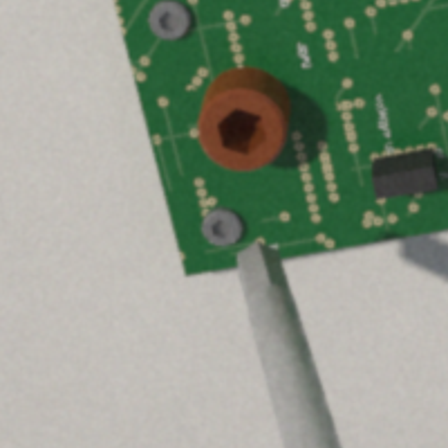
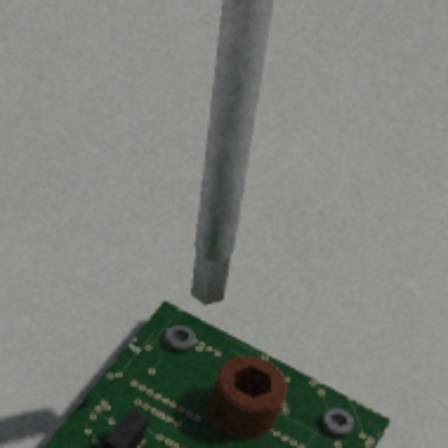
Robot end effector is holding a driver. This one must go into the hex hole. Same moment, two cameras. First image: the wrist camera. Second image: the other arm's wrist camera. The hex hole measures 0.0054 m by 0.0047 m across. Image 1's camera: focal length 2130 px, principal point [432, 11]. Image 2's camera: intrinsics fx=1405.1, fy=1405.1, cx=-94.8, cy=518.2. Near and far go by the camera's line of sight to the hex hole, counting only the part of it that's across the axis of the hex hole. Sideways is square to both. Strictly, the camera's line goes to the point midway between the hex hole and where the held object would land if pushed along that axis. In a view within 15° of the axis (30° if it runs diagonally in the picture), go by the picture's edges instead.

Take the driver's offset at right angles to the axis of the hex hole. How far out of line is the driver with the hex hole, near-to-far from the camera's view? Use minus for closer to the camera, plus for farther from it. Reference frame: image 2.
+1.7 mm

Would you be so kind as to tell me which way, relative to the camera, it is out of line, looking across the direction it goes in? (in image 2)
Away from the camera
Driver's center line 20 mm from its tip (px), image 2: [222, 193]
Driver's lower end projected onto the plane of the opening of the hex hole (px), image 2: [190, 352]

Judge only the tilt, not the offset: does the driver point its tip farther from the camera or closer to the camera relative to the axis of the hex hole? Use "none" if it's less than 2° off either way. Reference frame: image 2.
Farther

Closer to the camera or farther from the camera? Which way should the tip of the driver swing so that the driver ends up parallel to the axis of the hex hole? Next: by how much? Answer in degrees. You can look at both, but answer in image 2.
11° closer
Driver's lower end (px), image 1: [258, 261]
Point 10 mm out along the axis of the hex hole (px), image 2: [271, 332]
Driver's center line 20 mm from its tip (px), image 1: [286, 357]
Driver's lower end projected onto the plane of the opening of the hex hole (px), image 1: [266, 208]

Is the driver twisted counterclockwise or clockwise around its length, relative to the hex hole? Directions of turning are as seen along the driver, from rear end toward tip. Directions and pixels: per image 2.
Clockwise
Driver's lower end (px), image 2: [208, 291]
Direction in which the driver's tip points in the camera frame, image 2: [0.12, 0.40, 0.91]
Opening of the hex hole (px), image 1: [241, 131]
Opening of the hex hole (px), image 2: [252, 381]

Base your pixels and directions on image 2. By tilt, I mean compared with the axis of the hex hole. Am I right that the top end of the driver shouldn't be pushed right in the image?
No

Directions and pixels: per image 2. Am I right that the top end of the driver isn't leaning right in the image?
Yes

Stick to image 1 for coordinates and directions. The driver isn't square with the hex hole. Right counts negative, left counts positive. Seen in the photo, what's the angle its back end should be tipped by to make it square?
11°

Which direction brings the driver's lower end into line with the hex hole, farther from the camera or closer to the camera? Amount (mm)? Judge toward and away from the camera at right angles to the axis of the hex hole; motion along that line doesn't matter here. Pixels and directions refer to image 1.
8.1 mm closer

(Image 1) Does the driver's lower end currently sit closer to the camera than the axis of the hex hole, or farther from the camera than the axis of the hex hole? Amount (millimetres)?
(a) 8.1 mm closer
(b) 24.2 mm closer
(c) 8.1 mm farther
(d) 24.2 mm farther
c
